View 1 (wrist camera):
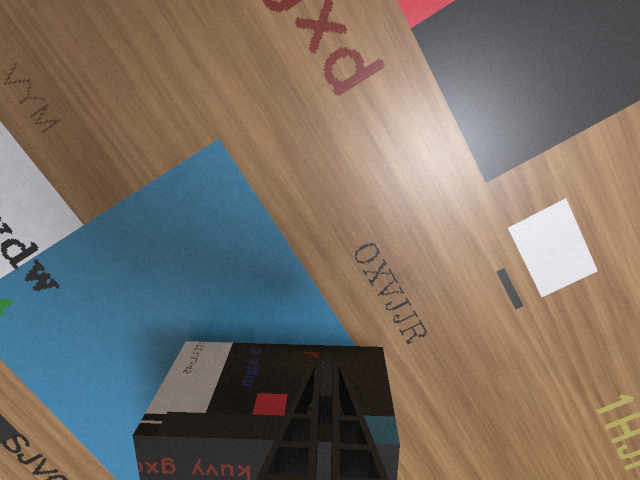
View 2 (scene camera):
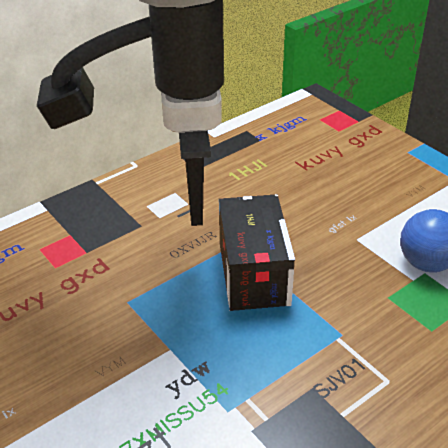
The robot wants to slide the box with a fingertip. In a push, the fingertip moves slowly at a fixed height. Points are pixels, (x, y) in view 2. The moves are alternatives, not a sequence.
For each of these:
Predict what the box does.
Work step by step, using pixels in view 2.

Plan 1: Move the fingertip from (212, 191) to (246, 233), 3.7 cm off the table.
Center of mass: (254, 251)
The line of the push goes through the center of mass.
That leaves almost no lever to turn it.
Answer: It slides along with almost no turn.

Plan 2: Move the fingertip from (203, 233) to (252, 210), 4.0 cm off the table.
Center of mass: (254, 251)
Looking along the push, its line passes 3.5 cm left of the center of mass.
Pushing on the left turns it clockwise.
Answer: It slides, and turns clockwise by about 35° (seen from above).

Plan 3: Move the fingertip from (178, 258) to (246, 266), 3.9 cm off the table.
Center of mass: (254, 251)
Looking along the push, its line passes 3.2 cm right of the center of mass.
Pushing on the right turns it counterclockwise.
Answer: It slides, and turns counterclockwise by about 20° (seen from above).

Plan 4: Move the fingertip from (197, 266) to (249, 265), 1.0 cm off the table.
Center of mass: (254, 251)
Looking along the push, its line passes 0.1 cm left of the center of mass.
That leaves almost no lever to turn it.
Answer: It slides along with almost no turn.

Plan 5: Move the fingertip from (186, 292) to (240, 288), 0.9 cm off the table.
Center of mass: (254, 251)
Looking along the push, its line passes 2.6 cm right of the center of mass.
Pushing on the right turns it counterclockwise.
Answer: It slides, and turns counterclockwise by about 10° (seen from above).
